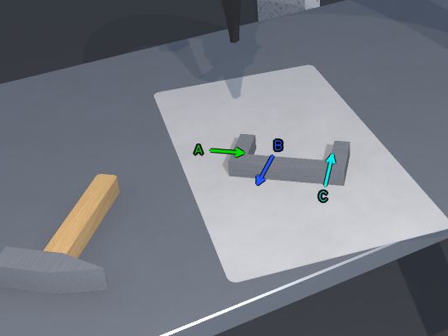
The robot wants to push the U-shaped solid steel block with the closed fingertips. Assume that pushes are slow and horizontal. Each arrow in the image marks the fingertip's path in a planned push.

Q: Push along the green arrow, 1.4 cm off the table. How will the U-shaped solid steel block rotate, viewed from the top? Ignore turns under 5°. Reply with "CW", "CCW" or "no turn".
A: no turn
